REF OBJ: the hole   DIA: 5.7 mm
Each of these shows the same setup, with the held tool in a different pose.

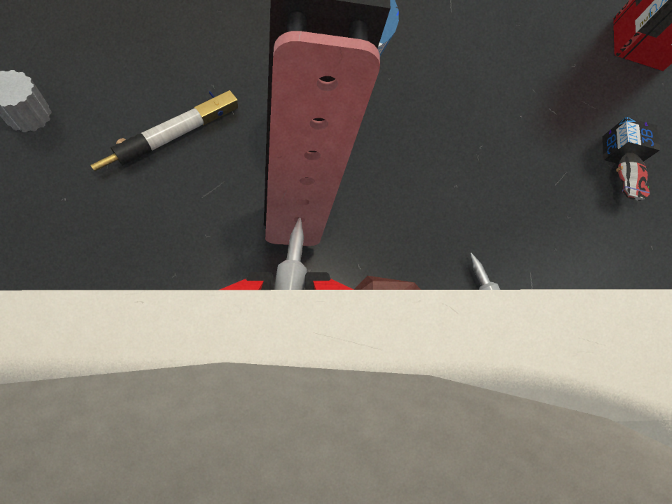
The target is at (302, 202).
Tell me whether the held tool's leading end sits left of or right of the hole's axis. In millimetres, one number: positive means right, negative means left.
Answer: -1.0

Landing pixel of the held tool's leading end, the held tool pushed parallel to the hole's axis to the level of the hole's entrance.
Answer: (300, 196)

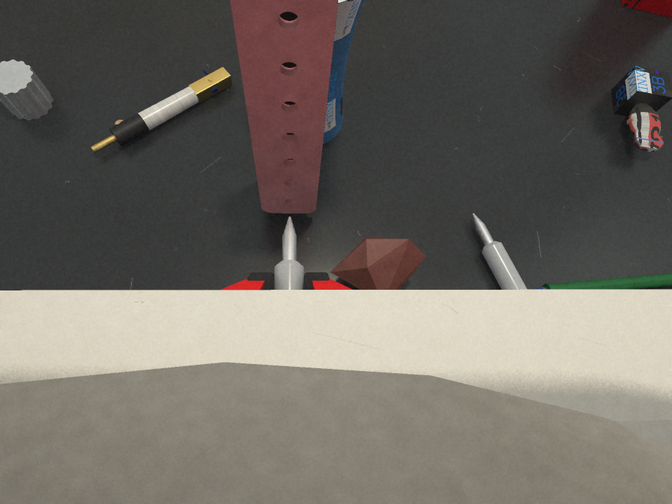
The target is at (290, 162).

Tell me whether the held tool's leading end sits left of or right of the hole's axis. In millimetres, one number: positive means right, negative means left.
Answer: 0.0

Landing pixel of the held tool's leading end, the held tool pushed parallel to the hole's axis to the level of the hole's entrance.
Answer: (290, 162)

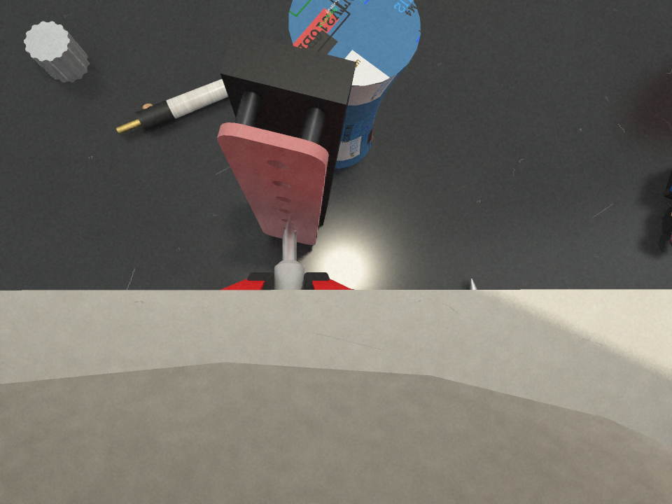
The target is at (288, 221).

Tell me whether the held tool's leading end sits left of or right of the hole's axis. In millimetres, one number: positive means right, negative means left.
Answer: 0.2

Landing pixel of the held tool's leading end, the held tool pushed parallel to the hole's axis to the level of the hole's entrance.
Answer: (289, 216)

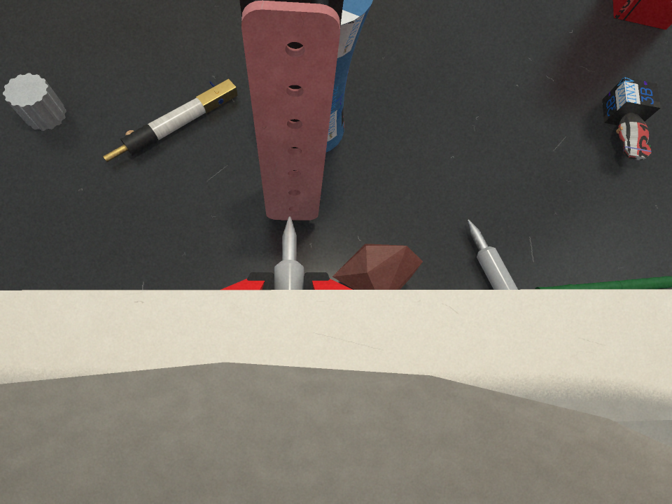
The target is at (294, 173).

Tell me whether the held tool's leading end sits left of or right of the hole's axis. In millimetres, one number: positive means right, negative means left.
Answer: -1.8

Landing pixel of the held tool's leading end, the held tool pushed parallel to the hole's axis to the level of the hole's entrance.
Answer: (290, 159)

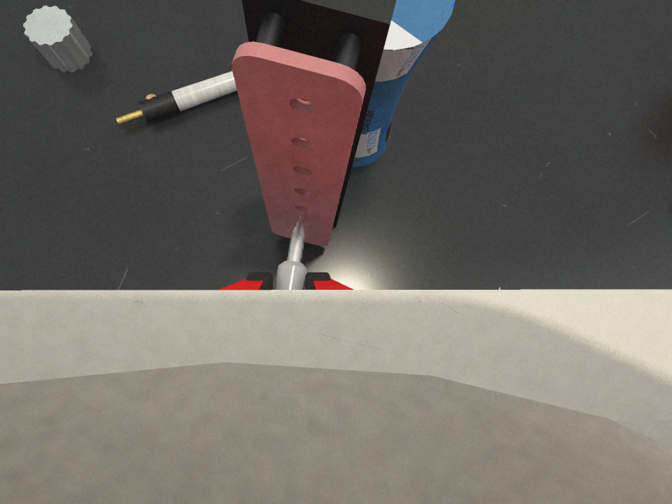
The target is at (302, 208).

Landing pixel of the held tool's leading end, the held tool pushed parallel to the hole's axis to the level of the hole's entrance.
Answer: (301, 214)

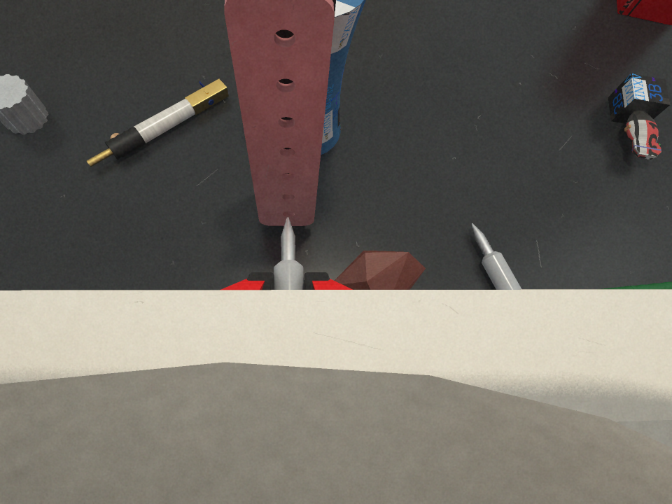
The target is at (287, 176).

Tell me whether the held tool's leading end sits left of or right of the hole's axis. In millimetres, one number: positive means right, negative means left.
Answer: 0.0

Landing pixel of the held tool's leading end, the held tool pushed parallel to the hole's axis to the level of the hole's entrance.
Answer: (287, 176)

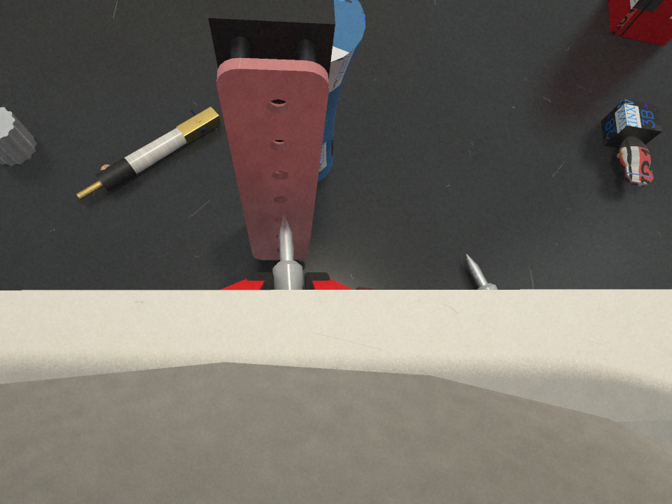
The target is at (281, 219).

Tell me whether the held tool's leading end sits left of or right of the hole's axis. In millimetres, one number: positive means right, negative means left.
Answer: 1.1

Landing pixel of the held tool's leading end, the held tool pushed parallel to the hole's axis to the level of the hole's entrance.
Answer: (284, 211)

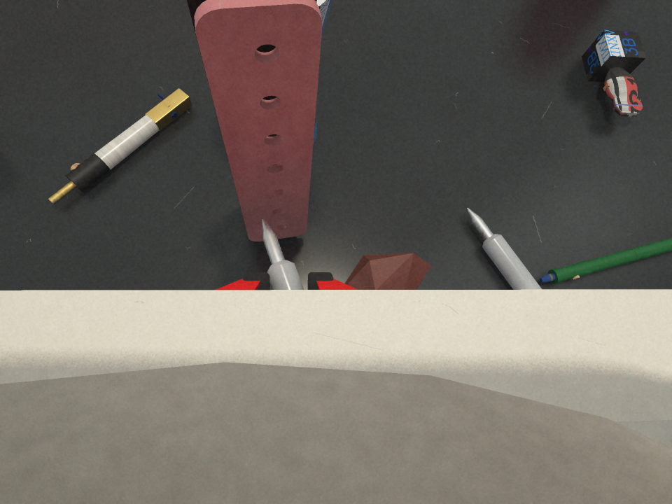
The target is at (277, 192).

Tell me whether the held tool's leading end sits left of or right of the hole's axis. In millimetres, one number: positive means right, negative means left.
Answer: -6.9

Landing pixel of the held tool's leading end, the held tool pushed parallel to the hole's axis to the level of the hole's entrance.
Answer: (260, 203)
